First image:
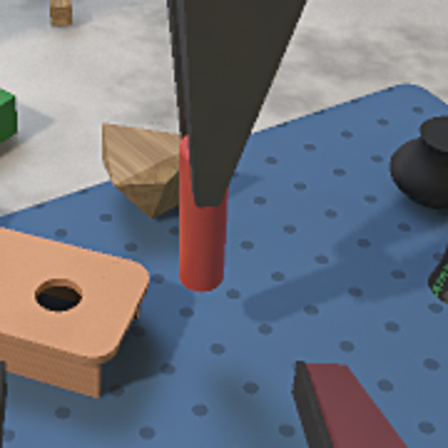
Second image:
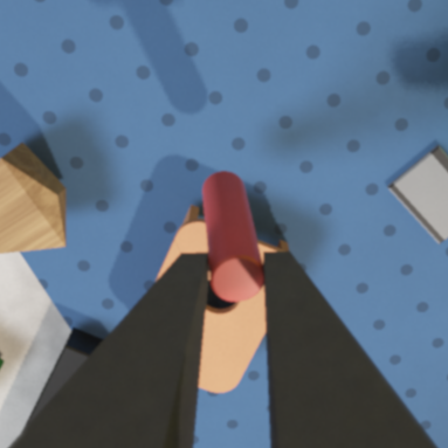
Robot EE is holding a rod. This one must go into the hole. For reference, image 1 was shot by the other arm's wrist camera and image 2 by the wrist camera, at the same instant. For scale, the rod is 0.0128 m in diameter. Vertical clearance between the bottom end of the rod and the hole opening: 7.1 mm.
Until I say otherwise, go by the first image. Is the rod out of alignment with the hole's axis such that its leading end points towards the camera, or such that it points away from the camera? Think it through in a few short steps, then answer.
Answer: If it were straight, the rod would be seen about 47° from end-on
It's seen about 42° from end-on
Its tail end leans 47 - 42 = 5° towards the camera, so its leading end points away from the camera
So: Away
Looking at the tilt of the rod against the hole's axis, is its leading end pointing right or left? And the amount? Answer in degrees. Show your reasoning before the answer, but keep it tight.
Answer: Leading end at (201, 276)
20 mm back along its center line: (202, 227)
If it were straight, that would be at (207, 222)
The difference has a component of 5.1 px left
At about 3.71 px/mm, that's 5.1 / 3.71 = 1.4 mm
Its tail end leans asin(1.4 / 20) = 4° that way, so its leading end points right
So: 4° right
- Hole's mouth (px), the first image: (58, 294)
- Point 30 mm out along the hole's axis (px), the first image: (56, 215)
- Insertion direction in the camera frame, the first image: [0.01, 0.69, 0.72]
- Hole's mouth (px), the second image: (219, 295)
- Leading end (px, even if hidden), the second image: (223, 189)
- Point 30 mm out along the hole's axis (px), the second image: (217, 349)
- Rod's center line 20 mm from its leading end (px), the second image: (228, 220)
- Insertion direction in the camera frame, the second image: [-0.02, -0.33, 0.94]
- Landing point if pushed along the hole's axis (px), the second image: (223, 181)
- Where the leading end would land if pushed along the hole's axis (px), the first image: (199, 294)
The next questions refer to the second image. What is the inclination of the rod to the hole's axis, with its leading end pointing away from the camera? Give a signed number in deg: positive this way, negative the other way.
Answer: -4
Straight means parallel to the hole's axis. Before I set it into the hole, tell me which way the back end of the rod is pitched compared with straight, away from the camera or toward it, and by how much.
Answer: Away from the camera by 4°
